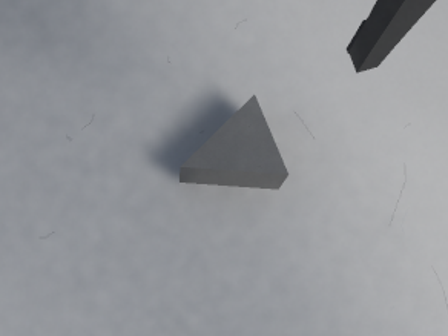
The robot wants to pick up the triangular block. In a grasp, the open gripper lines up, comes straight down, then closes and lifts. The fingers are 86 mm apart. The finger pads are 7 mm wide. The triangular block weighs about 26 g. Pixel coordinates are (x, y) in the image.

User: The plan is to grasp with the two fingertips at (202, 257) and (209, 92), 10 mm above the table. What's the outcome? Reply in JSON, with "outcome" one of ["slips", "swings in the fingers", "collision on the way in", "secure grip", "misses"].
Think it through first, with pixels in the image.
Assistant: Way in: clear.
The fingers overlap it by 18 mm from their tips.
Width at the pads: 16 mm
Once gripped, the pads press on it about 25° from head-on.
Weight: about 26 g
Center of mass: (238, 153), 16 mm horizontally from the middle of where it's gripped
The pads can hold that.
Answer: {"outcome": "secure grip"}
